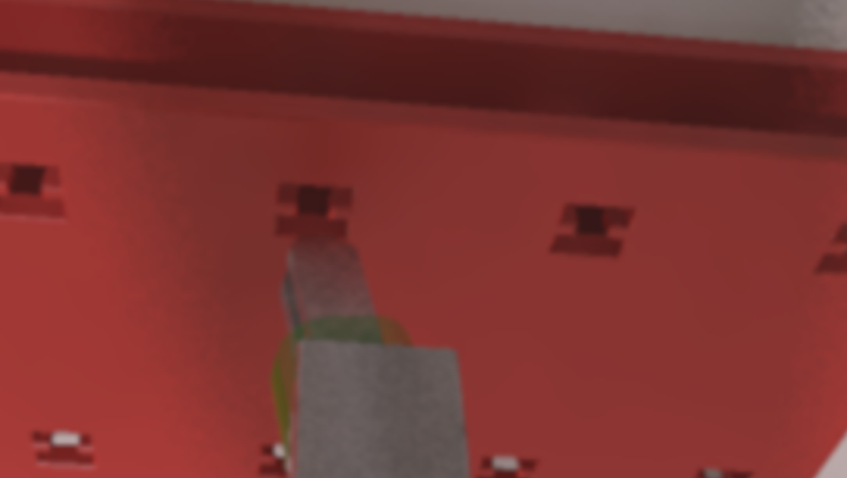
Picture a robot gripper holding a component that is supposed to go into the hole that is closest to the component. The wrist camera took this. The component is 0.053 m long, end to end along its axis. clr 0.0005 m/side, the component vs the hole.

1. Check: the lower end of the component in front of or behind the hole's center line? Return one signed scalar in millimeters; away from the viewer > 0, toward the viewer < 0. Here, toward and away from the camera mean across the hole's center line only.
0
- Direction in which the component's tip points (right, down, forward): [-0.20, -0.70, 0.69]
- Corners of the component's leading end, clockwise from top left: [298, 235], [331, 235], [324, 258], [293, 258]
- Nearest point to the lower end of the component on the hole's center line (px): [312, 247]
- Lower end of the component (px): [312, 247]
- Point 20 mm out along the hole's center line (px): [307, 359]
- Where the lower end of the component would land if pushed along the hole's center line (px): [313, 212]
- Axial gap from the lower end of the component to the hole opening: 5 mm
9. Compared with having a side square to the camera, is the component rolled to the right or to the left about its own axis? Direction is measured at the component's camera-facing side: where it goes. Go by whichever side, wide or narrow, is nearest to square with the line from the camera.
Right
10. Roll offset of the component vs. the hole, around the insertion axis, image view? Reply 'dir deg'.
cw 6
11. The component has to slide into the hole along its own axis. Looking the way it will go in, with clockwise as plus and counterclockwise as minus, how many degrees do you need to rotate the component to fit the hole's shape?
-6°
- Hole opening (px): [313, 213]
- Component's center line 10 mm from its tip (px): [329, 317]
